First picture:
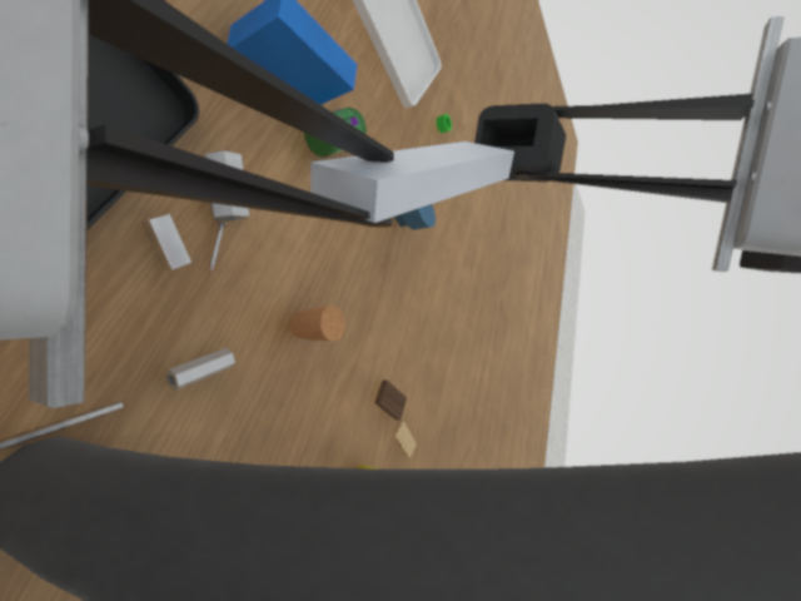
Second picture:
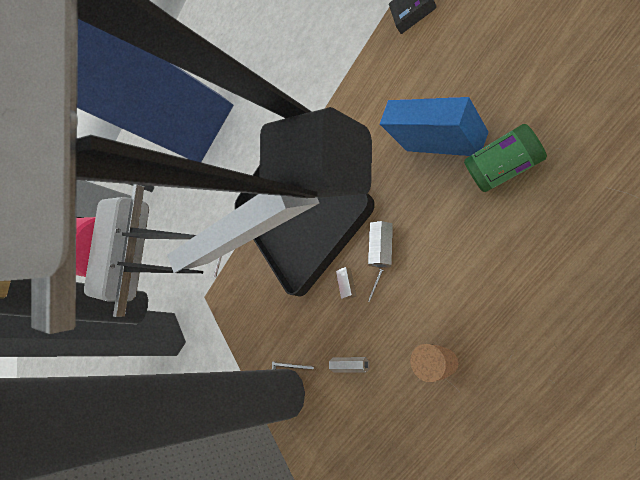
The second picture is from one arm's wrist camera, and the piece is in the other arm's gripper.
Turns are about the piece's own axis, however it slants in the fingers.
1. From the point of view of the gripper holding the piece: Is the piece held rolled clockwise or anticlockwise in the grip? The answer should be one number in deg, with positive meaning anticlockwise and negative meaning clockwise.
-19

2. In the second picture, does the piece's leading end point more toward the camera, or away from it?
Toward
